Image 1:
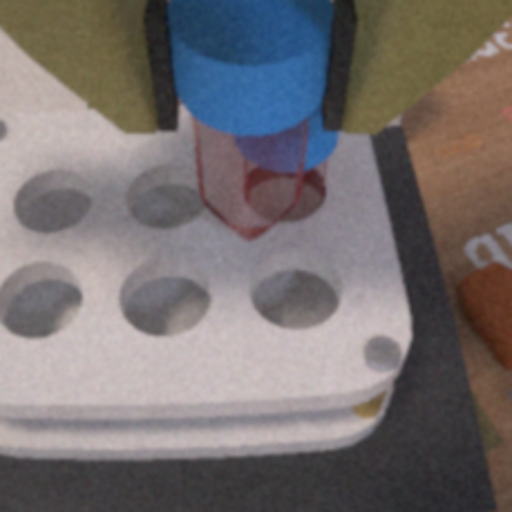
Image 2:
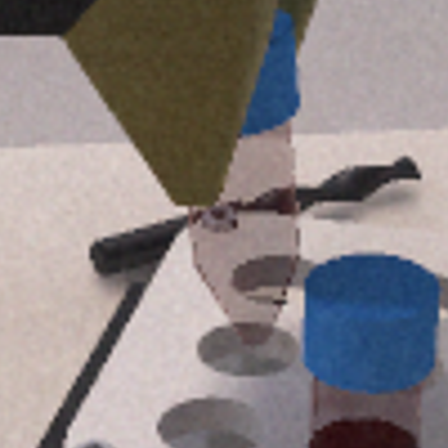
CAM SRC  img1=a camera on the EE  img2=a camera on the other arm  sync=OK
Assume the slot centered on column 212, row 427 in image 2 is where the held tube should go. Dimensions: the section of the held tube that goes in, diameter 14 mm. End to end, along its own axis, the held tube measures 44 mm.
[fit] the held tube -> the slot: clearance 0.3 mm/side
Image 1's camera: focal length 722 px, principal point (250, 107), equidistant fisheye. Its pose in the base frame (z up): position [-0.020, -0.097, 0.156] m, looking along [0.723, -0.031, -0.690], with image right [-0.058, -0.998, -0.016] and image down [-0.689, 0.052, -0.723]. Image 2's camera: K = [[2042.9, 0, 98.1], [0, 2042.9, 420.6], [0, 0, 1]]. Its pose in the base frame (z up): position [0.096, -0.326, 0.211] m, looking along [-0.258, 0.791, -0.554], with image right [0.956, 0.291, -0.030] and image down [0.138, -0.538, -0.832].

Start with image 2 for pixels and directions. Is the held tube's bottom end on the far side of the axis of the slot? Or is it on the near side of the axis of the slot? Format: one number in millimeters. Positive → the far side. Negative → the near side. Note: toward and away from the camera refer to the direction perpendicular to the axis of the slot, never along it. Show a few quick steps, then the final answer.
Image 2: tip at (255, 339), slot at (212, 427)
Image 1: tip at (250, 231), slot at (296, 289)
Let g be the gap along the axis, d the offset away from image 2's camera, and s the offset to the right in image 2
s ≈ 5.7 mm
In image 2 it looks 11.7 mm out along the axis: 0.83 g + 0.56 d - 0.01 s = 11.7
In image 1 it looks -7.3 mm across the axis (right is positive): -0.93 d - 0.38 s = -7.3
Solving: g = 10.4 mm, d = 5.5 mm
Answer: 5.5
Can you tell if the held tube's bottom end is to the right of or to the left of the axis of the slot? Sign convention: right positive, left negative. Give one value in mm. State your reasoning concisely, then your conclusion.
Tip at (255, 339), slot at (212, 427)
Gap along the axis ≈ 10.4 mm
Pushed straight in, it lands at (254, 404)
Its miss has a component of 42.2 px right
Scale that way ≈ 7.45 px/mm
Offset = 42.2 / 7.45 = 5.7 mm
Answer: 5.7
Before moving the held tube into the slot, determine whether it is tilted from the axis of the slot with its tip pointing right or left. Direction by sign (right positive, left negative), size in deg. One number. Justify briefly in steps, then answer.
Tip at (255, 339)
20 mm back along its center line: (242, 204)
If it were straight, that would be at (257, 205)
The difference has a component of 15.6 px left
At about 7.87 px/mm, that's 15.6 / 7.87 = 2.0 mm
Its rear end leans asin(2.0 / 20) = 6° that way, so its tip points right
Answer: 6
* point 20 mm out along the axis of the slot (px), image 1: (301, 210)
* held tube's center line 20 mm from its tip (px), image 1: (250, 149)
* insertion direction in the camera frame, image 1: [0.02, 0.72, 0.69]
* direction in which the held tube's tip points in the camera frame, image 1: [0.00, 0.65, 0.76]
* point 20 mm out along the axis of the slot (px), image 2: (212, 297)
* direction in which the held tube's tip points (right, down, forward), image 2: [0.13, 0.84, 0.53]
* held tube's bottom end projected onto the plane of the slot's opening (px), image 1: (251, 269)
